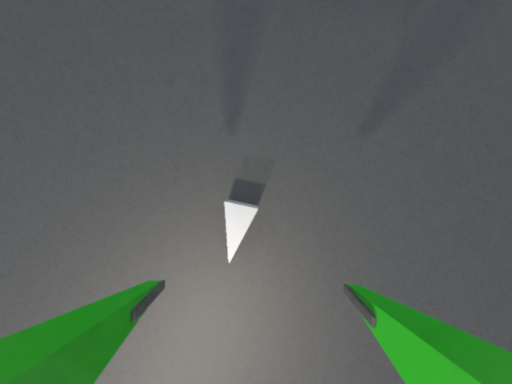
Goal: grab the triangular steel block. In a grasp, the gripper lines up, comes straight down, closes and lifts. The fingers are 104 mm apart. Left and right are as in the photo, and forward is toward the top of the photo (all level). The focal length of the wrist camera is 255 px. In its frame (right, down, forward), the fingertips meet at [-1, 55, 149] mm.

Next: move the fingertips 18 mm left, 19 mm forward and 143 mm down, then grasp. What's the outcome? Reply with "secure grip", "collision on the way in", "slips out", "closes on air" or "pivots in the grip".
secure grip

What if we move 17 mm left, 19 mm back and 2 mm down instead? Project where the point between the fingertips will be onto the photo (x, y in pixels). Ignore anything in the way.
[224, 316]
